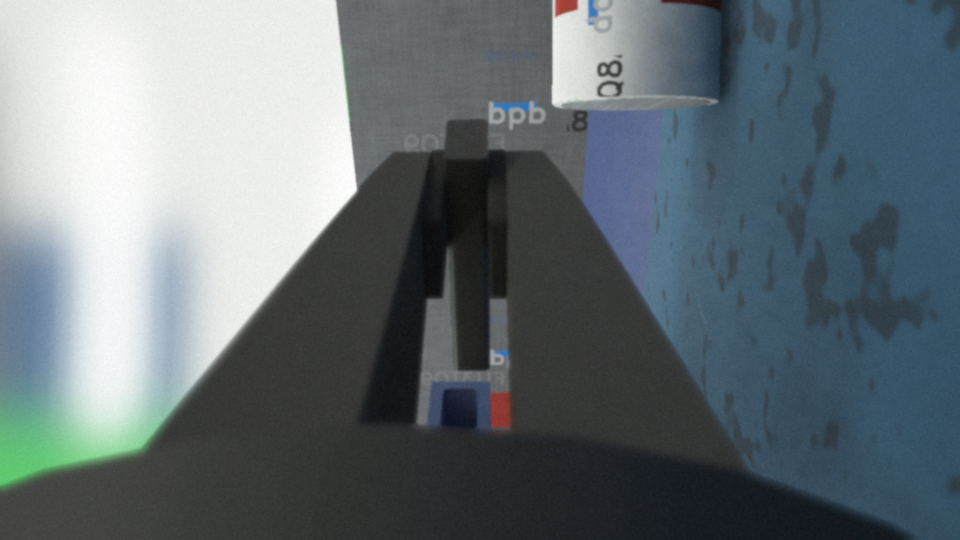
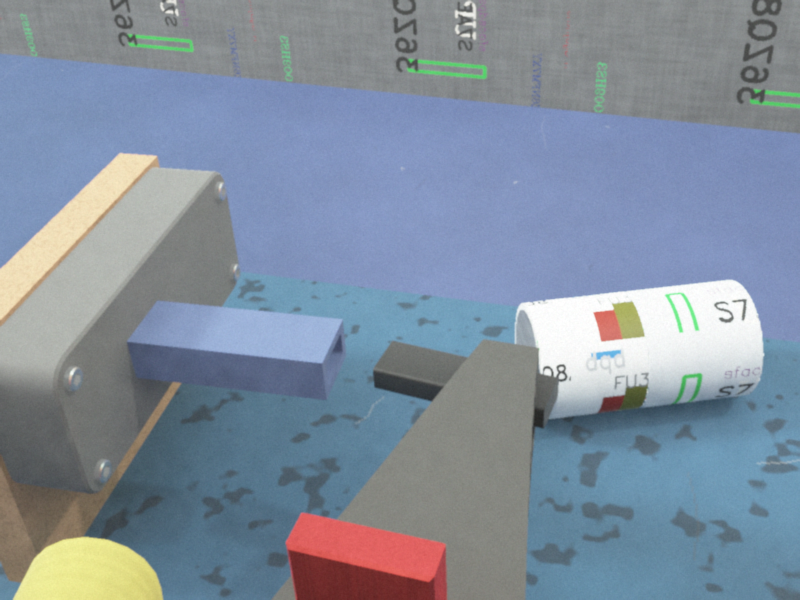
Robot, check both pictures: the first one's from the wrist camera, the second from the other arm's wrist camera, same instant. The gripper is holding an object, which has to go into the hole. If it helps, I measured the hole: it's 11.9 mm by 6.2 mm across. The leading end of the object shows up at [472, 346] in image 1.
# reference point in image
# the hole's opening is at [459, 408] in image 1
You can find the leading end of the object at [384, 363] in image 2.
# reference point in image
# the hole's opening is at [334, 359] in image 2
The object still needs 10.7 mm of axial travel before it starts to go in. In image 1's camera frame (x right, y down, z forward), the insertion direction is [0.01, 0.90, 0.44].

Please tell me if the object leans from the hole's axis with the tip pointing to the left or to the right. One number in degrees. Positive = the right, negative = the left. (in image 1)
0
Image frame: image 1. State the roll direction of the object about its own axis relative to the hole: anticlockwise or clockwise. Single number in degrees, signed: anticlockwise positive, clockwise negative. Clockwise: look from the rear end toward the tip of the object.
0
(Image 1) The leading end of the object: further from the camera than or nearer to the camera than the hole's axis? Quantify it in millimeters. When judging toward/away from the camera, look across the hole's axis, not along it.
2.8 mm further
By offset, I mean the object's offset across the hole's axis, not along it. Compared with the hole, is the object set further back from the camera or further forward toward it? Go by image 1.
Further back
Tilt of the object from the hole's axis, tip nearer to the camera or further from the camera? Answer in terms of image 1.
further
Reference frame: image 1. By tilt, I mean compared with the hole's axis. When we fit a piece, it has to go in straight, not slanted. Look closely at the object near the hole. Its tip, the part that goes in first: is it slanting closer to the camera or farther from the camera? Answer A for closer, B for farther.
B
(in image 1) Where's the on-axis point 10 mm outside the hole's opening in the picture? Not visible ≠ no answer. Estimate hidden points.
[458, 359]
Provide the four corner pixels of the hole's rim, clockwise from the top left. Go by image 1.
[443, 388], [478, 388], [477, 430], [439, 430]
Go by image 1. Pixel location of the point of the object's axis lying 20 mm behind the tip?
[469, 250]
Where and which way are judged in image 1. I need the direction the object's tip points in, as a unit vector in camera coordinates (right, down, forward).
[0.02, 0.80, 0.59]
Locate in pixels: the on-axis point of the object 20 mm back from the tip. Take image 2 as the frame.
[466, 383]
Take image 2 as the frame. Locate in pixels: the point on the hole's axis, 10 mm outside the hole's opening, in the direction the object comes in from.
[377, 363]
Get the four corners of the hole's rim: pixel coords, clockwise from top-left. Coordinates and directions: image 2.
[340, 332], [343, 353], [328, 386], [325, 364]
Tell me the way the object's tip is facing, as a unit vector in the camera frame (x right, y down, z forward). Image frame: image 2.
[-0.92, -0.19, 0.34]
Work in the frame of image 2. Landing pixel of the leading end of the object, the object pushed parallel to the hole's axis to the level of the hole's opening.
[339, 358]
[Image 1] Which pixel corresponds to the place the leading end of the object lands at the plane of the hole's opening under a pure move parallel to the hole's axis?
[473, 398]
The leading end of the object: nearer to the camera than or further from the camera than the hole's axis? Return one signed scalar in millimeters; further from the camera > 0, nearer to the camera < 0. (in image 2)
3.7
